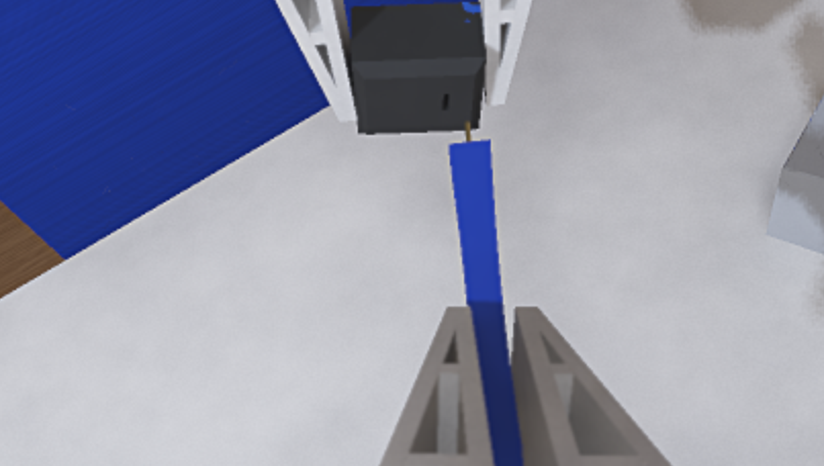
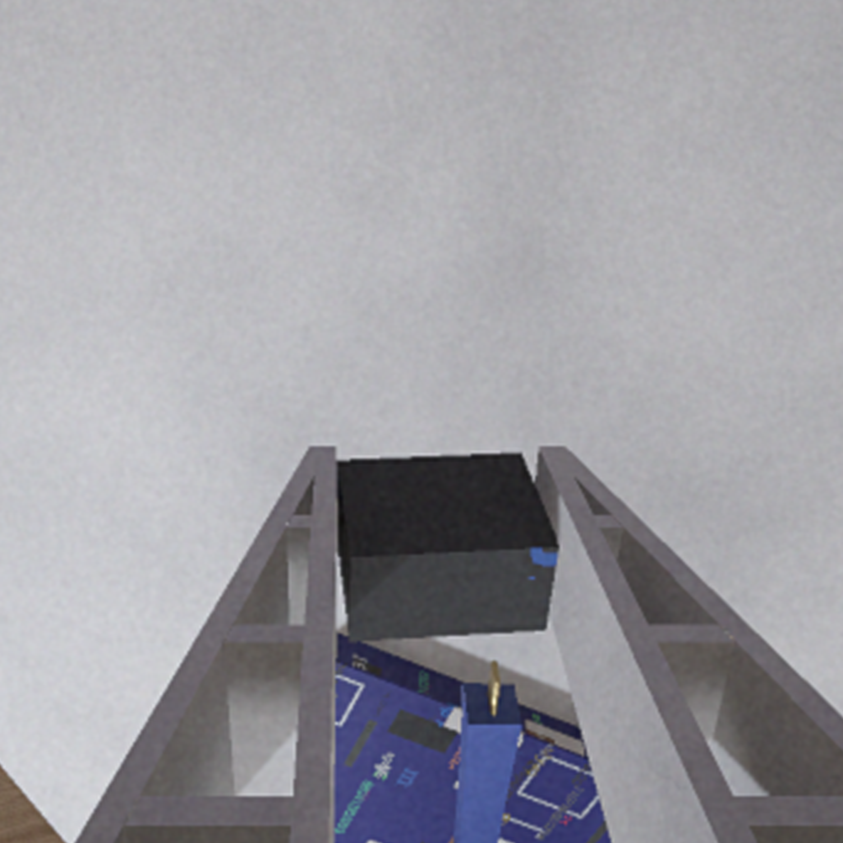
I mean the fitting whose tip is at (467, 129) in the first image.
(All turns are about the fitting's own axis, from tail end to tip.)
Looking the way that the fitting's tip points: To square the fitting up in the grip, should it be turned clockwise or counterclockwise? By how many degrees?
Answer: 6° clockwise
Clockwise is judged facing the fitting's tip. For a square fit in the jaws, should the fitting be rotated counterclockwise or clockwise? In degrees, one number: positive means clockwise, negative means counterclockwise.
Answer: -6
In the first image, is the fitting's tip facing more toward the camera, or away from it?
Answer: Away
